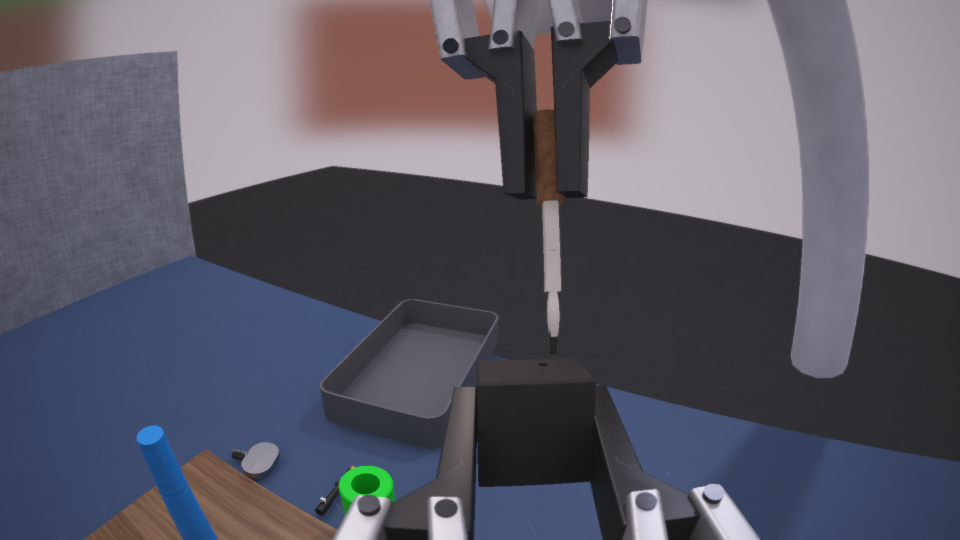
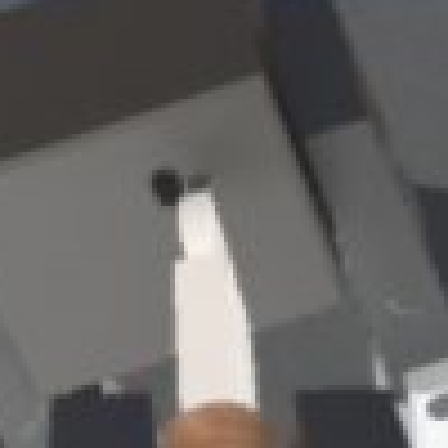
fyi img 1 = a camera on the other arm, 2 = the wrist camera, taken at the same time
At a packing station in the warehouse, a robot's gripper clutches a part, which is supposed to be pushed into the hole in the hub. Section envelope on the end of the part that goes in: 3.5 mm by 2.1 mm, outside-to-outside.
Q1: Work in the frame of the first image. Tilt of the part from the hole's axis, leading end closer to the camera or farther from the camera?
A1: closer

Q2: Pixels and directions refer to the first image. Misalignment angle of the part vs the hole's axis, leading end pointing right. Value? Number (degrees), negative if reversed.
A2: 1.2

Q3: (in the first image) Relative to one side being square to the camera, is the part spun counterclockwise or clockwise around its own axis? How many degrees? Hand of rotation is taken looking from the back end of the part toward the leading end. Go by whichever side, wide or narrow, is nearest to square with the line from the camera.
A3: Unclear from this view: probably between 22.0° clockwise and 14.0° counterclockwise. I'd look again from closer, or from another side.

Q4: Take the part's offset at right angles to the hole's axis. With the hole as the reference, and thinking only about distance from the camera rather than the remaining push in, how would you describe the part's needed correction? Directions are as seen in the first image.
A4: Closer to the camera

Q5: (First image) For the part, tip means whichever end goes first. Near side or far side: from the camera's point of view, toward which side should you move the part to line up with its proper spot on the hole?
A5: Near side

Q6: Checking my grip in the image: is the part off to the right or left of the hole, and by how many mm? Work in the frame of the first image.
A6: Right, 2.7 mm

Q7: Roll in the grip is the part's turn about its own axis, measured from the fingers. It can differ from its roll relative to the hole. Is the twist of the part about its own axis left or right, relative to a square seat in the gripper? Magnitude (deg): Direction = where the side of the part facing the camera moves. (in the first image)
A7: Can't tell exactly from this view: probably between 14.0° right and 43.0° right. I'd look again from closer, or from another side.

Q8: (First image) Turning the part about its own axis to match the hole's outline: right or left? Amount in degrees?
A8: Hard to tell from this view: somewhere between 1.0° left and 28.0° right. I'd look again from closer, or from another side.

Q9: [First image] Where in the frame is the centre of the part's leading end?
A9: (553, 353)

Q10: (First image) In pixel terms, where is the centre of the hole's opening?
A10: (543, 364)

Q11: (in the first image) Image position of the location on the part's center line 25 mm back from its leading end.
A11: (551, 261)

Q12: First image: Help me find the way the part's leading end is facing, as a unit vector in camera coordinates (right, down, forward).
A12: [0.01, 1.00, -0.08]

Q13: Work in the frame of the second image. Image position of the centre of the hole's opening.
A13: (168, 188)

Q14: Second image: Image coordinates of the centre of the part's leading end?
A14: (202, 190)

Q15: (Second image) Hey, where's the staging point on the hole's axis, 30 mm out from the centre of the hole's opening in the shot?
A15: (195, 415)

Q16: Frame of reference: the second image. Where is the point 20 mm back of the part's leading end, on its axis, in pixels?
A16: (212, 309)

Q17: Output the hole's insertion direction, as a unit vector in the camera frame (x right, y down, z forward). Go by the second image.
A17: [-0.01, -0.41, 0.91]

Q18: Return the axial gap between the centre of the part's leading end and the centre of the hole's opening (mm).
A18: 2.7

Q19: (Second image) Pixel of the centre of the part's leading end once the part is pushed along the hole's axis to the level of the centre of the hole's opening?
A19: (199, 173)

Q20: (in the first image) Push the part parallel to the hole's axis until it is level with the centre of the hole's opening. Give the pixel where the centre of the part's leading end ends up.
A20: (553, 363)

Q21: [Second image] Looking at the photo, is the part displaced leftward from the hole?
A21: No
